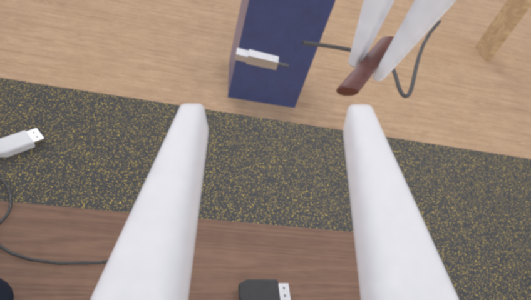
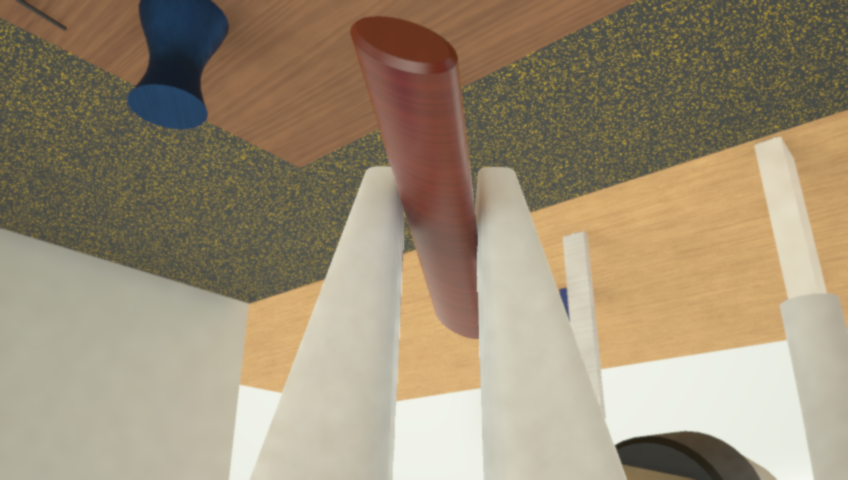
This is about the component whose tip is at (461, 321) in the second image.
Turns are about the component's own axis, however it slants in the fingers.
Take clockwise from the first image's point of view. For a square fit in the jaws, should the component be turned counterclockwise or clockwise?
clockwise

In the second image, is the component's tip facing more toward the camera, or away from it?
away

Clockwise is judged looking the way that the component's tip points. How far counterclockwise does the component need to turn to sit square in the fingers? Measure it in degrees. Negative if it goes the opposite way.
31

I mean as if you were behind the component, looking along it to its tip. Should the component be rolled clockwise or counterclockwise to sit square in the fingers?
counterclockwise

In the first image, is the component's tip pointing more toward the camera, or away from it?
toward
